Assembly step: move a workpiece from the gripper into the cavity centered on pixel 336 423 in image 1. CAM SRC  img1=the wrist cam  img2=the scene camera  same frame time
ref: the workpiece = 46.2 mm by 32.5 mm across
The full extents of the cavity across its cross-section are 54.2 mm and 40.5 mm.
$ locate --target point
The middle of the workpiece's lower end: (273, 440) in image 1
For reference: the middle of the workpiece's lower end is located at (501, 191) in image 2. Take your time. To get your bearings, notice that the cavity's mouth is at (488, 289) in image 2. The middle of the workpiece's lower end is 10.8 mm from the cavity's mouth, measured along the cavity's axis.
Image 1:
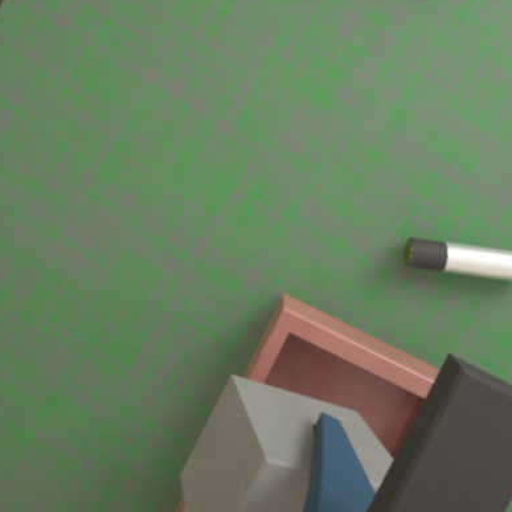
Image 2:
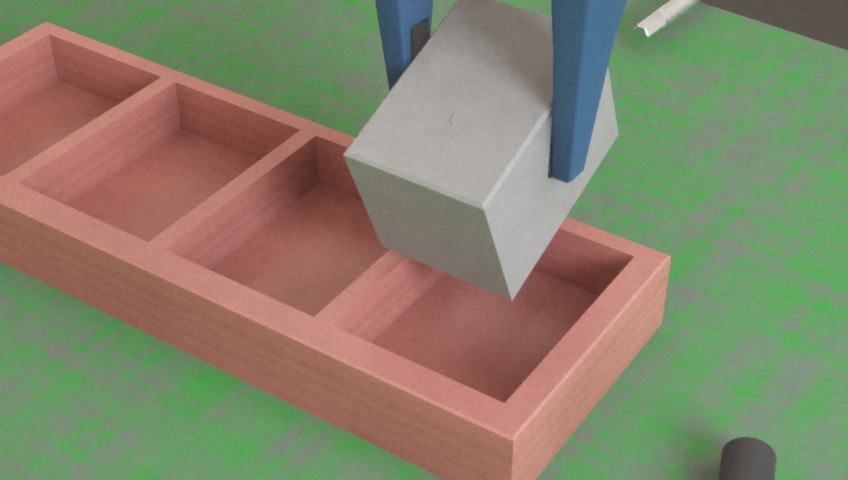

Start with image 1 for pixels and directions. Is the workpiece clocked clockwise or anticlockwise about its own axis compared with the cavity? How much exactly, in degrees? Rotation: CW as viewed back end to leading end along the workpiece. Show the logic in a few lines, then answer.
Across its leading end, its midline runs from (250, 485) to (296, 394)
Matched to the cavity, that would run from (250, 485) to (295, 394)
So it's rolled about 1° clockwise
=> clockwise, 1 degree

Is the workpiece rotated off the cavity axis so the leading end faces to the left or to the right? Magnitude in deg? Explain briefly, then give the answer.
Leading end at (273, 440)
20 mm back along its center line: (296, 492)
If it were straight, that would be at (271, 483)
The difference has a component of 24.3 px to the right
At about 3.82 px/mm, that's 24.3 / 3.82 = 6.4 mm
Its back end leans asin(6.4 / 20) = 19° that way, so its leading end points to the left
=> left, 19 degrees

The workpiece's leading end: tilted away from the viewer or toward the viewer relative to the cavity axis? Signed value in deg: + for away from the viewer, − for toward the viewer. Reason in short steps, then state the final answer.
If it were straight, the workpiece would be seen about 30° from end-on
It's seen about 43° from end-on
Its back end leans 43 - 30 = 13° away from the viewer, so its leading end points toward the viewer
=> -13

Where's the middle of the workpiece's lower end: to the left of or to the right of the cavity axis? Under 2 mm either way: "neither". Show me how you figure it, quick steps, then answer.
Leading end at (273, 440), cavity at (336, 423)
Gap along the axis ≈ 10.8 mm
Pushed straight in, it lands at (273, 421)
Its miss has a component of 61.8 px to the left
Scale that way ≈ 3.06 px/mm
Offset = 61.8 / 3.06 = 20.2 mm
=> left

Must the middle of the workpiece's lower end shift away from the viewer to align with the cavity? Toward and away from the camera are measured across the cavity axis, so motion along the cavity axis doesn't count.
yes
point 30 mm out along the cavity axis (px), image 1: (348, 483)
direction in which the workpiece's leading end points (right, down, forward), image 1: [-0.33, -0.19, 0.92]
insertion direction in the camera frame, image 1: [0.00, -0.02, 1.00]
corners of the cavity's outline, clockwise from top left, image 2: (332, 325), (474, 195), (634, 256), (504, 403)
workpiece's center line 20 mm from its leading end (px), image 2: (485, 135)
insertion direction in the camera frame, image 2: [0.00, 0.80, 0.61]
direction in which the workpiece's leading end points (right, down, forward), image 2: [0.21, 0.55, 0.81]
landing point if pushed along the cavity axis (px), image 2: (499, 232)
